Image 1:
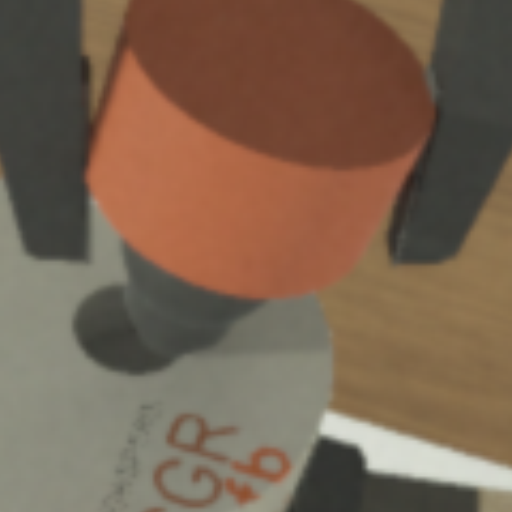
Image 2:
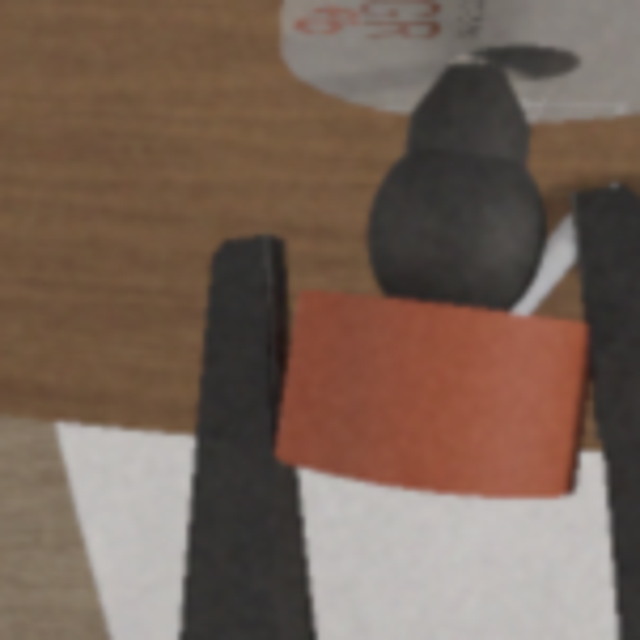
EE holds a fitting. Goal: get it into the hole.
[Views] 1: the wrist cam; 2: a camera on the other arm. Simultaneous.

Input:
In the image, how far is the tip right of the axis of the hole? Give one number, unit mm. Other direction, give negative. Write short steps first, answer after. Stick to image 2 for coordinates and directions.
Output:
Tip at (476, 69), hole at (516, 64)
Gap along the axis ≈ 0.6 mm
Pushed straight in, it lands at (476, 64)
Its miss has a component of 39.5 px left
Scale that way ≈ 9.78 px/mm
Offset = 39.5 / 9.78 = 4.0 mm
Answer: -4.0
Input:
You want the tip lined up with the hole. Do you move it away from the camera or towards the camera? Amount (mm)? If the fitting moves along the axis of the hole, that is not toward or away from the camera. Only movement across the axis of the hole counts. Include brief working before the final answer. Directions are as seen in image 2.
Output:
Image 2: tip at (476, 69), hole at (516, 64)
Image 1: tip at (166, 335), hole at (131, 327)
Let g be the gap along the axis, d the offset away from image 2's camera, and s the offset to the right in image 2
s ≈ -4.0 mm
In image 2 it looks 0.4 mm out along the axis: 0.96 g + 0.28 d = 0.4
In image 1 it looks -0.3 mm out along the axis: 0.63 g + 0.77 d + 0.08 s = -0.3
Solving: g = 0.5 mm, d = -0.4 mm
Answer: away, 0.4 mm
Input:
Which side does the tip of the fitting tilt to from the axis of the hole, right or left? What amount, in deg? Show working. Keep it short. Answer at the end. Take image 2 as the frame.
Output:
Tip at (476, 69)
30 mm back along its center line: (440, 366)
If it were straight, that would be at (480, 368)
The difference has a component of 40.6 px left
At about 10.34 px/mm, that's 40.6 / 10.34 = 3.9 mm
Its back end leans asin(3.9 / 30) = 7° that way, so its tip points right
Answer: right, 7°
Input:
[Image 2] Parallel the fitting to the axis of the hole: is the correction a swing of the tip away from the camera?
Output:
yes
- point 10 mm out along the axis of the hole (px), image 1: (141, 269)
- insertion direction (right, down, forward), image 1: [-0.08, 0.70, 0.71]
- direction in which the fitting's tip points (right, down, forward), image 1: [-0.22, 0.68, 0.70]
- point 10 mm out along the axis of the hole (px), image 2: (518, 161)
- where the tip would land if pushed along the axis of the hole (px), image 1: (165, 339)
